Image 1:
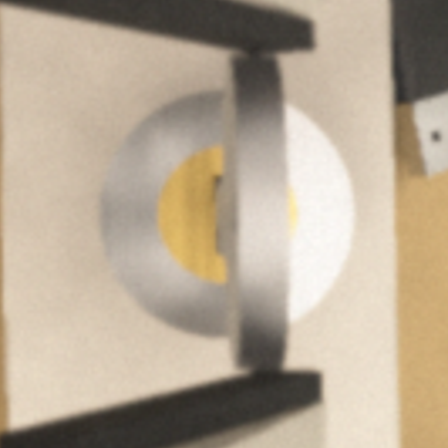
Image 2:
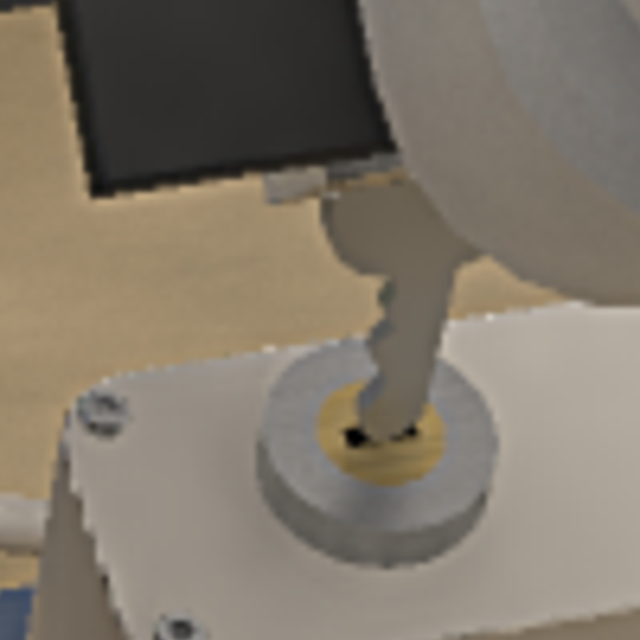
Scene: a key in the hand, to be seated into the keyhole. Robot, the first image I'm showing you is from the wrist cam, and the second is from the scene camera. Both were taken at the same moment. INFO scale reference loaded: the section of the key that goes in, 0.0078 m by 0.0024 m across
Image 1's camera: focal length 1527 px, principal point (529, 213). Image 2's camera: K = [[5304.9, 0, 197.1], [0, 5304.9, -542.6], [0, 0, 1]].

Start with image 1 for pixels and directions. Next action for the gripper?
It's lined up and straight, so slide it straight in.
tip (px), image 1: (228, 214)
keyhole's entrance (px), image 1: (228, 214)
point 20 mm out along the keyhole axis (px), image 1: (238, 214)
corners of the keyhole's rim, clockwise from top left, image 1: (214, 174), (241, 174), (242, 254), (215, 254)
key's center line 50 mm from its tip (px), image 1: (263, 211)
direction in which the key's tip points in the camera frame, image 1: [-0.24, 0.00, 0.97]
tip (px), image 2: (381, 431)
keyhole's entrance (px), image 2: (380, 432)
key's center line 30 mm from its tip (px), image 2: (422, 248)
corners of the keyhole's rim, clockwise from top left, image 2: (341, 428), (413, 416), (420, 436), (348, 448)
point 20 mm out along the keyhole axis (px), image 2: (408, 312)
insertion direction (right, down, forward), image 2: [-0.12, 0.74, 0.66]
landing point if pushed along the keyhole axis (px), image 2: (380, 432)
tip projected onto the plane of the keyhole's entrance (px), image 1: (228, 214)
